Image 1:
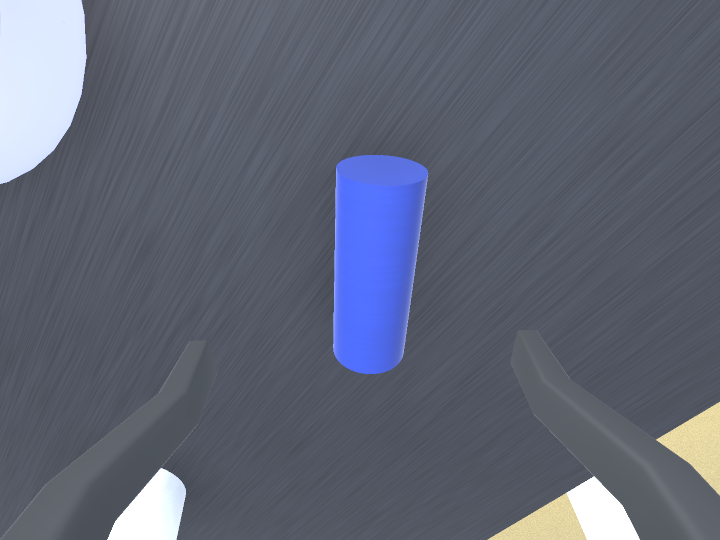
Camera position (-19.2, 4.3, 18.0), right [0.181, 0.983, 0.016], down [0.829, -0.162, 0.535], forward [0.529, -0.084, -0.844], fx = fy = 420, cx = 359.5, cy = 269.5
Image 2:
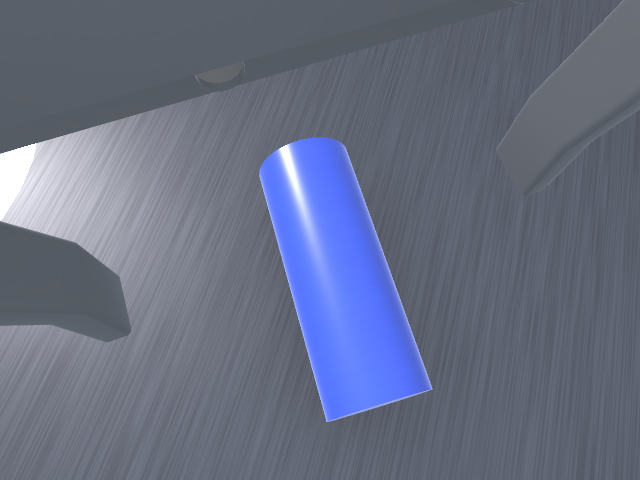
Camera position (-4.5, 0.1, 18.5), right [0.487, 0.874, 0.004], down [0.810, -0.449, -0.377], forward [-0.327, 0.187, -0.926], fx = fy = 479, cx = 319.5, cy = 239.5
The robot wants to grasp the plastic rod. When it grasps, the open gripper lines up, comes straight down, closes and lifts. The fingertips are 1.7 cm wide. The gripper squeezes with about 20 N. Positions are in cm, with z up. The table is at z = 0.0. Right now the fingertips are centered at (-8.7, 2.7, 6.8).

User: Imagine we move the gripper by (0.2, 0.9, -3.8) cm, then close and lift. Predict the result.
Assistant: It slips out of the fingers as they lift.
